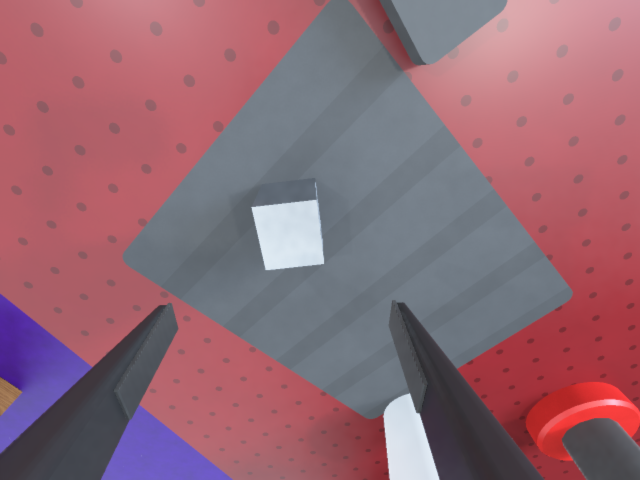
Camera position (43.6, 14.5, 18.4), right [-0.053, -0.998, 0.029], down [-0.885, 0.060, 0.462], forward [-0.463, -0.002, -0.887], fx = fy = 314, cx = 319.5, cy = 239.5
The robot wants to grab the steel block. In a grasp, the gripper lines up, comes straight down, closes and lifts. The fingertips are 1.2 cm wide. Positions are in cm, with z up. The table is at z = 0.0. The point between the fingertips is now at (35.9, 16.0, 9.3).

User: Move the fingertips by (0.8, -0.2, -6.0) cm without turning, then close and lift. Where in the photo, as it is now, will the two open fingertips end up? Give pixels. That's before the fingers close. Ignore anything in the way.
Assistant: (217, 225) and (368, 224)

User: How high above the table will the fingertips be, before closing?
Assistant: 3.4 cm

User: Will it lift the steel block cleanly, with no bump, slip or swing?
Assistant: Yes.
